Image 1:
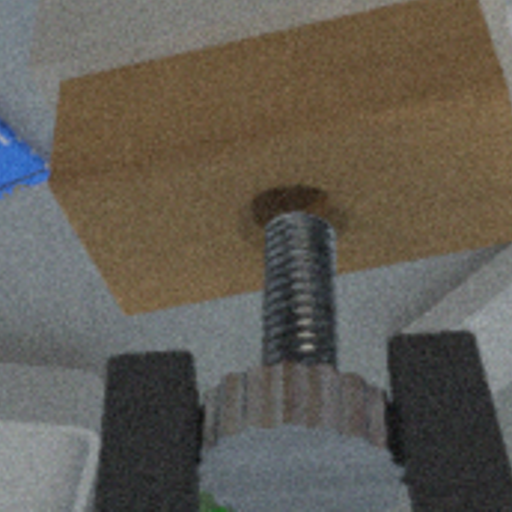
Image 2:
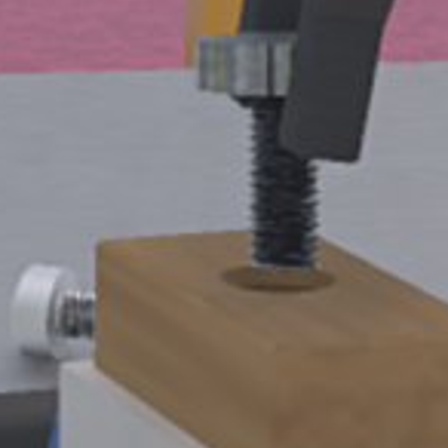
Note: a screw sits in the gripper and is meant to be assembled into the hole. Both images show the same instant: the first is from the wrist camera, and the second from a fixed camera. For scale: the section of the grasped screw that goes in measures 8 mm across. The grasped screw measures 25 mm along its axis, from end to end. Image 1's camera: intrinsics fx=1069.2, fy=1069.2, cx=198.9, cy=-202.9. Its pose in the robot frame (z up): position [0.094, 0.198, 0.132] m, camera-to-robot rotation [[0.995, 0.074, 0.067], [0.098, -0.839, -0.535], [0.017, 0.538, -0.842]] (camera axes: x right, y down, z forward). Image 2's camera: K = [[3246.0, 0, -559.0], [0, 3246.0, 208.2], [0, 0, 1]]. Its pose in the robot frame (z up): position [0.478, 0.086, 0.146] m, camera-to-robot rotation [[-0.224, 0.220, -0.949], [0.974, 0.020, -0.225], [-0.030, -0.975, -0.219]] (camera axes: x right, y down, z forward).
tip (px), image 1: [300, 231]
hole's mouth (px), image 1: [292, 222]
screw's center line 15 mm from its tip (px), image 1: [300, 366]
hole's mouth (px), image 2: [277, 278]
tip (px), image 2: [283, 266]
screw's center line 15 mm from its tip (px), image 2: [284, 131]
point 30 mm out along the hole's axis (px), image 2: [284, 12]
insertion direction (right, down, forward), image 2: [0.03, 0.98, 0.22]
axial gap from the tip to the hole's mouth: 1.6 mm
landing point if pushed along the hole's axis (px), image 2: [283, 280]
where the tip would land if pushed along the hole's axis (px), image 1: [298, 218]
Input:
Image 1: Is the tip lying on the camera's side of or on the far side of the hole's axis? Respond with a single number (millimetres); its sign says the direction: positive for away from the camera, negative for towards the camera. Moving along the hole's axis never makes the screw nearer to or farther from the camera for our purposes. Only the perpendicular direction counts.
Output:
-0.4
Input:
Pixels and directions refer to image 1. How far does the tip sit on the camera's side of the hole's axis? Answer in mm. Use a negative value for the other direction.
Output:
0.4
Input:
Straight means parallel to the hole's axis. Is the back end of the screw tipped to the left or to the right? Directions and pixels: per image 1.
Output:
left
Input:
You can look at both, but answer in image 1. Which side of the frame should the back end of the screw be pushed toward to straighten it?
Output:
Right
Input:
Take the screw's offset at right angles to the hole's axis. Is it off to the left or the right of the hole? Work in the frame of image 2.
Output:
right
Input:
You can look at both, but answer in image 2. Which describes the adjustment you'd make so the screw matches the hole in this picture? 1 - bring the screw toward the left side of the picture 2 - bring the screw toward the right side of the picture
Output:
1
